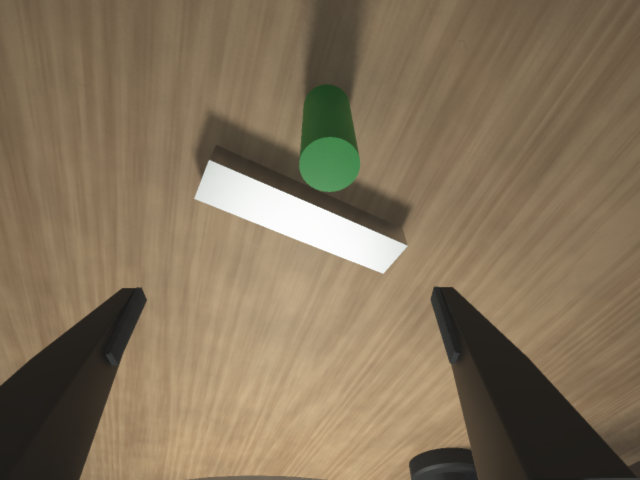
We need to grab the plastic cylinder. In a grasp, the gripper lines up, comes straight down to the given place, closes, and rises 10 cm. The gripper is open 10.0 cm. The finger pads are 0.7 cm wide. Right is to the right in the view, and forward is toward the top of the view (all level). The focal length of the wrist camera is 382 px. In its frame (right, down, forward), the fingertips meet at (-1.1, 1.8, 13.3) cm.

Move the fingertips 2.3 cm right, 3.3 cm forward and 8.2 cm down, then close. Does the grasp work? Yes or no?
Yes

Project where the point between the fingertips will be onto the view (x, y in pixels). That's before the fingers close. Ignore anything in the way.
(345, 110)

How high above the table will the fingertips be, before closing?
2.3 cm
